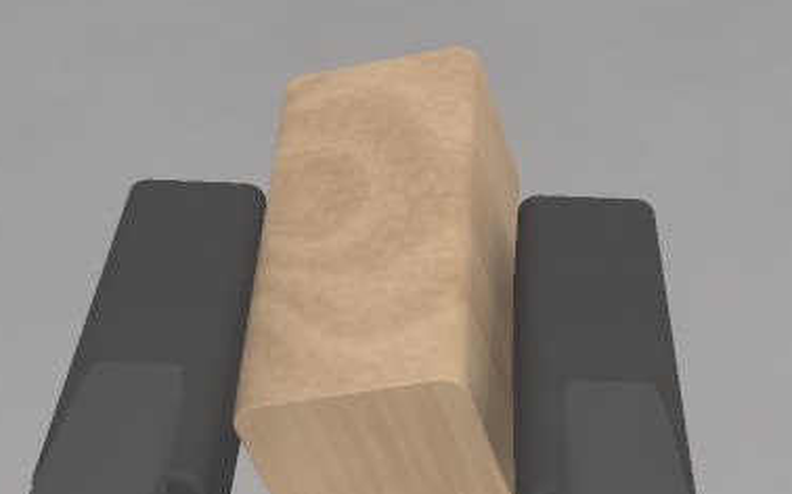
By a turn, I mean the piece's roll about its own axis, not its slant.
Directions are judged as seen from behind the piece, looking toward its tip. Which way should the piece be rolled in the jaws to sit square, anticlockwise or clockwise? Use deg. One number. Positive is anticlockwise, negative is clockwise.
-17

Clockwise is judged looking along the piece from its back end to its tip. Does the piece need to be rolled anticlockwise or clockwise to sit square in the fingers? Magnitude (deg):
17° clockwise

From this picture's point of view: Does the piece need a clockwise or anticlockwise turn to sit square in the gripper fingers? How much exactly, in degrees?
17° clockwise
